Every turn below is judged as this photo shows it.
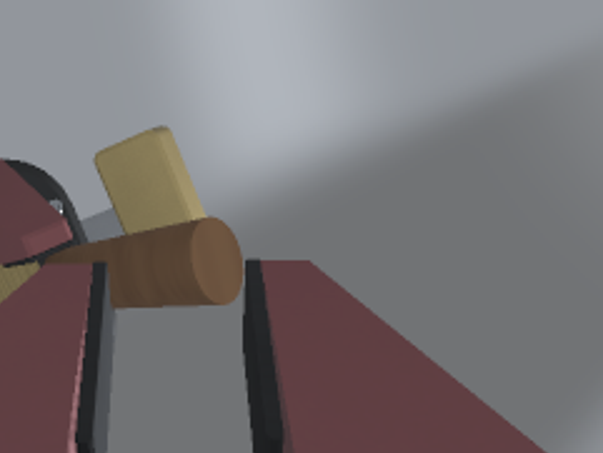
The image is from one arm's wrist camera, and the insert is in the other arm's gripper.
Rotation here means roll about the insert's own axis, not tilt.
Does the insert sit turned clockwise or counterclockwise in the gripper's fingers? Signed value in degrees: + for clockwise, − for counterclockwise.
10
